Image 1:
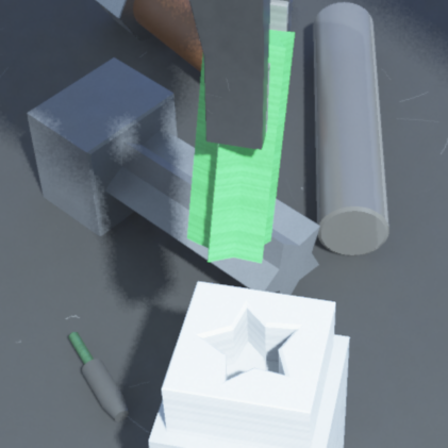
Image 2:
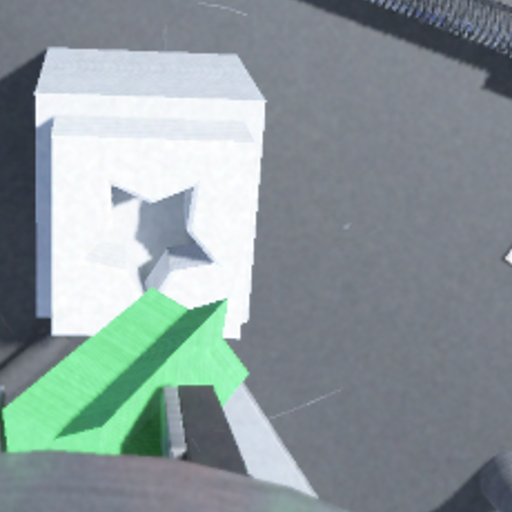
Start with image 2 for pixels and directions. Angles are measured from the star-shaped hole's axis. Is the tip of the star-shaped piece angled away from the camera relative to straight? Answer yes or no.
yes
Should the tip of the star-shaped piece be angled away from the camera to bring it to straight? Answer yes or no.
no
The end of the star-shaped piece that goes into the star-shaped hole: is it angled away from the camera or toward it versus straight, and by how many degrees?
Away from the camera, 6°
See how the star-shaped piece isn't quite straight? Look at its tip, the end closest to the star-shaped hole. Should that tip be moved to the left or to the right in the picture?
Left
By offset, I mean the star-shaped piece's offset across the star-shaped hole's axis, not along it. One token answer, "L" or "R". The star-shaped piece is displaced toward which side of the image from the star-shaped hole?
R
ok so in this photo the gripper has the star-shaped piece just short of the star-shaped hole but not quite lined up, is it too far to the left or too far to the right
too far to the right
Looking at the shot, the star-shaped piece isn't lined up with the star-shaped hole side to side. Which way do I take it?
Left
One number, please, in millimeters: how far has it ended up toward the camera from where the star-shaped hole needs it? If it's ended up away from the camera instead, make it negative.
-4 mm
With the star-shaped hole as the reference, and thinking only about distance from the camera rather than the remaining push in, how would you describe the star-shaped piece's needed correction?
Closer to the camera
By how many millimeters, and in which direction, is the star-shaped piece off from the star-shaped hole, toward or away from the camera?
4 mm away from the camera
